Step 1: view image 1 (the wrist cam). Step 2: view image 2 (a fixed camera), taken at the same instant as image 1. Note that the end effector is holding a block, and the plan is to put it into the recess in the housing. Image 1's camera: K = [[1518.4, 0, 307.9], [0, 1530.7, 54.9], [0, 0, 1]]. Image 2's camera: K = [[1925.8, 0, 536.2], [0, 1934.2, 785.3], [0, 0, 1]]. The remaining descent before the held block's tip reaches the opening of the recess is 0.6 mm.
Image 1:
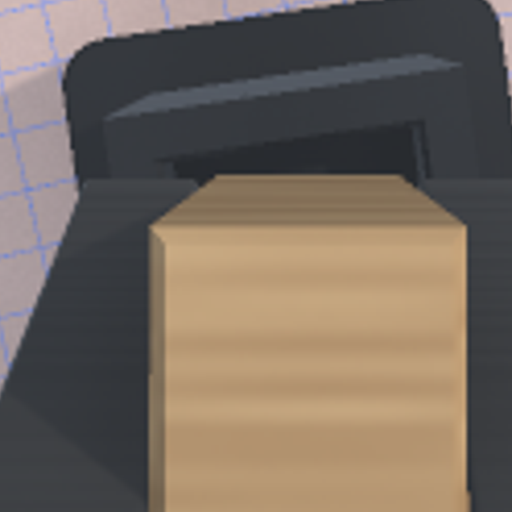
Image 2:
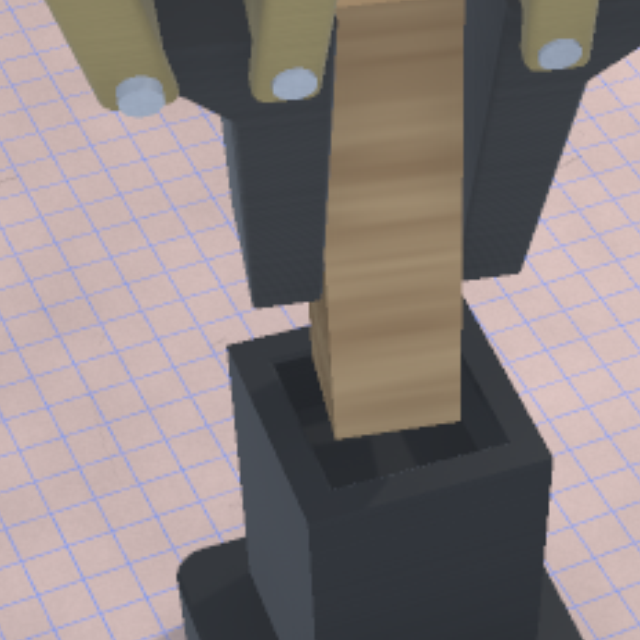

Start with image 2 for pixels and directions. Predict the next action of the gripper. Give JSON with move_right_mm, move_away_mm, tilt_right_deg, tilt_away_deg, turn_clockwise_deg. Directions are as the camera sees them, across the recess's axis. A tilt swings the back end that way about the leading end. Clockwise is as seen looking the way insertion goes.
{"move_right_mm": 0.3, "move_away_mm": -0.8, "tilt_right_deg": 1, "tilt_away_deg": -3, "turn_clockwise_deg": -8}
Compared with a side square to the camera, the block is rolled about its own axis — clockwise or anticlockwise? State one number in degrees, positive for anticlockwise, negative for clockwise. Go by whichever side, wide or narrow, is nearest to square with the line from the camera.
11
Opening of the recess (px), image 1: (309, 273)
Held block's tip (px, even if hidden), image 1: (308, 265)
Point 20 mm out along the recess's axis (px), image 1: (310, 314)
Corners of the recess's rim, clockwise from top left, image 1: (162, 164), (418, 126), (455, 383), (200, 420)
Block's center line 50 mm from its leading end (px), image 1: (308, 350)
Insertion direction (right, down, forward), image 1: [0.00, -0.02, 1.00]
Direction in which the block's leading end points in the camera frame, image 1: [0.00, 0.03, 1.00]
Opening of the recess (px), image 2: (387, 400)
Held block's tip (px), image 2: (385, 392)
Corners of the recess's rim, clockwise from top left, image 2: (272, 361), (439, 320), (504, 440), (332, 486)
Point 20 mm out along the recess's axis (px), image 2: (386, 287)
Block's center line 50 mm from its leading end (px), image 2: (375, 60)
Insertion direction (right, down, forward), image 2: [-0.06, 0.56, 0.83]
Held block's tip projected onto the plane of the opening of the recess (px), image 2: (385, 396)
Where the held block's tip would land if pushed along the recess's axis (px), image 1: (308, 264)
